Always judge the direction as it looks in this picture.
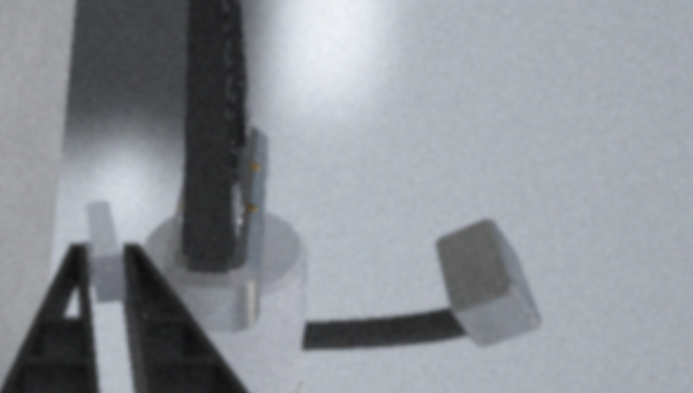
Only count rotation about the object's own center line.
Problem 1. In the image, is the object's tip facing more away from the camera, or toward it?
away
